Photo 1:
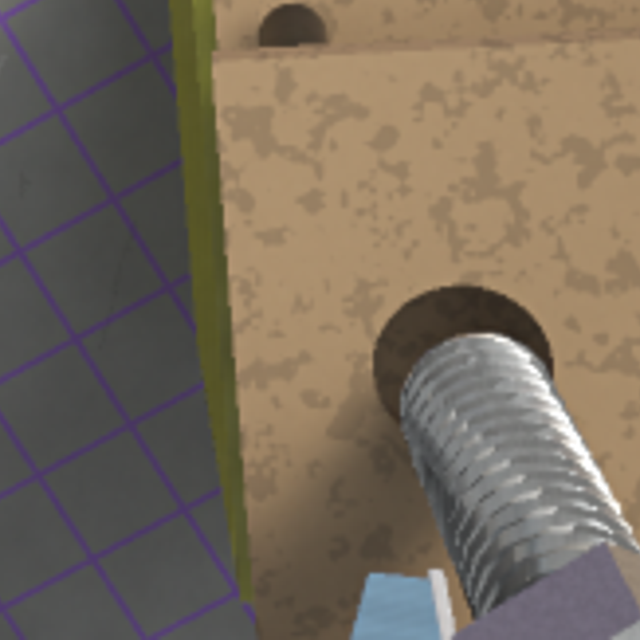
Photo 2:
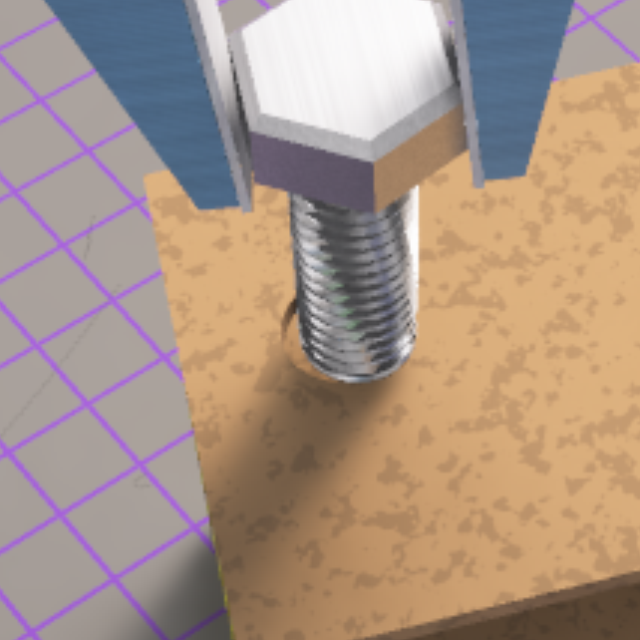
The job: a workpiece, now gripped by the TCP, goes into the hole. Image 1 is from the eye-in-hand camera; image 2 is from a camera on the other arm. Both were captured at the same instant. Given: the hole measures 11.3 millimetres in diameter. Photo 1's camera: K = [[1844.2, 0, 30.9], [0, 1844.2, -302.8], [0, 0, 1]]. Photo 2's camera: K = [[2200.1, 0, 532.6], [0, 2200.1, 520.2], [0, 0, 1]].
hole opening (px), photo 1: (462, 368)
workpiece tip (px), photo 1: (474, 401)
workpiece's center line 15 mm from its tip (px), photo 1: (541, 550)
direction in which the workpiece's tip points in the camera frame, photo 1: [-0.01, -0.17, 0.98]
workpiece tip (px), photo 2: (358, 337)
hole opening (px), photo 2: (347, 326)
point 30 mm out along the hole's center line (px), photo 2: (293, 83)
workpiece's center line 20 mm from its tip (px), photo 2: (352, 182)
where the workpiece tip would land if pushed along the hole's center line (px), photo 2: (359, 342)
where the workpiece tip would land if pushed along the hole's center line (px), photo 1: (473, 395)
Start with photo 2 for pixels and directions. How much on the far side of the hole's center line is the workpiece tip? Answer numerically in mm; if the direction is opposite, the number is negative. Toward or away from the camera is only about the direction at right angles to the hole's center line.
-1.9
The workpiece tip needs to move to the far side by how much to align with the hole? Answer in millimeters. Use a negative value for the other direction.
1.9
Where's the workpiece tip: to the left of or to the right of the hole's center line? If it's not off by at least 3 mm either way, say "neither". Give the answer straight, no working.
neither
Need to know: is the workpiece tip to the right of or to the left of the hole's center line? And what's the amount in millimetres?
right, 0.6 mm
